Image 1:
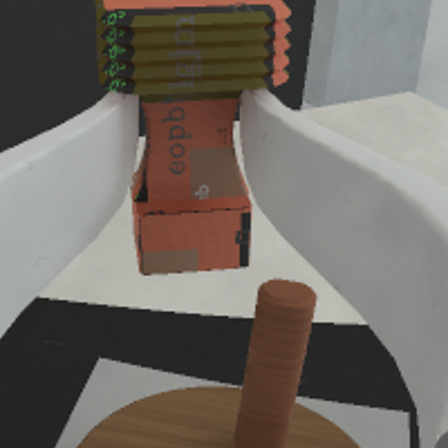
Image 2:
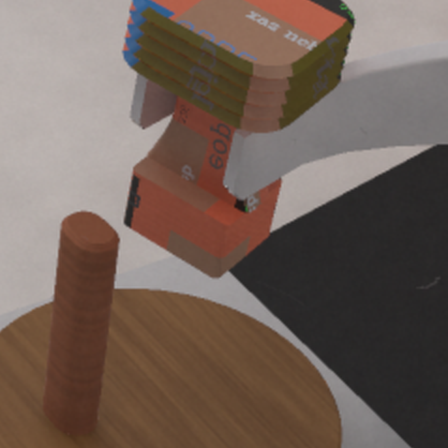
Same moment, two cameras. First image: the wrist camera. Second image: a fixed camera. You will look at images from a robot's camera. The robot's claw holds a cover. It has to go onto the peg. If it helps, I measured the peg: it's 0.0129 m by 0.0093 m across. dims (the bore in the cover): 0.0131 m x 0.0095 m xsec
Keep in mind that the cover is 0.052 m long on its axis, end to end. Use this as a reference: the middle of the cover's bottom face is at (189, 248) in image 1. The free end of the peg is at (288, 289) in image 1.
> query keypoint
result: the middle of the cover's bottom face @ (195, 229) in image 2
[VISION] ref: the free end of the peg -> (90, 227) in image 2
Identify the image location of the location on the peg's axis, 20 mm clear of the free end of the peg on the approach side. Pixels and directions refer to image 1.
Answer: (301, 211)
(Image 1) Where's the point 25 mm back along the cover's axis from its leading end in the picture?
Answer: (189, 135)
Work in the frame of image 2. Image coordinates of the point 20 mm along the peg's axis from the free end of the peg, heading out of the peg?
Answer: (100, 143)
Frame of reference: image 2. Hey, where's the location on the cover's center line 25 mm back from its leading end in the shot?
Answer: (218, 125)
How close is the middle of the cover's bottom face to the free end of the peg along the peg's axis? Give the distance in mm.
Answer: 11.7 mm
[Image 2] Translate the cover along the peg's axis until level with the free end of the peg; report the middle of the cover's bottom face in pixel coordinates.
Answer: (188, 278)
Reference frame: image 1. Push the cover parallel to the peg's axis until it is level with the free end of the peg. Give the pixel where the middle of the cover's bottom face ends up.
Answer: (185, 294)
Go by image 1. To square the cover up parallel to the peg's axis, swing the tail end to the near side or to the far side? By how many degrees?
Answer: near side, 1°
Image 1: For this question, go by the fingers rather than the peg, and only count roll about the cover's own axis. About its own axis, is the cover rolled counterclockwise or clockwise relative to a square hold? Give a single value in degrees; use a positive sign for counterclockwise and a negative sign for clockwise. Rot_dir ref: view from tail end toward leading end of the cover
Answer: 8
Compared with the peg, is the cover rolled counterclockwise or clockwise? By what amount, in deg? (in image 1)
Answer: counterclockwise, 20°
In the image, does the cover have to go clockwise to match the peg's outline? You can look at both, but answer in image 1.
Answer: Yes.
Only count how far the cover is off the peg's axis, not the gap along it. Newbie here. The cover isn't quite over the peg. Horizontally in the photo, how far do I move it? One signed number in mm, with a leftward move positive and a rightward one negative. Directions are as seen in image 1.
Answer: -21.7 mm
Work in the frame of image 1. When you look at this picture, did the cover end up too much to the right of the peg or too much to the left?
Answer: left
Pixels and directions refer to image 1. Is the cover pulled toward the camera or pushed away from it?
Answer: pulled
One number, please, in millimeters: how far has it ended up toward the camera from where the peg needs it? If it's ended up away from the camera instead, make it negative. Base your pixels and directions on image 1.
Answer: +6.4 mm
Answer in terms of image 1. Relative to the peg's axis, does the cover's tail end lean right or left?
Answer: left
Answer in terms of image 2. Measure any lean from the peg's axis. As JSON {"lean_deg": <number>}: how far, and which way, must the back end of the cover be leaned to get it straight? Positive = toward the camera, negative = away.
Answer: {"lean_deg": -4}
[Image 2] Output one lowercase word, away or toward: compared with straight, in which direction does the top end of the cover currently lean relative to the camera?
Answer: toward
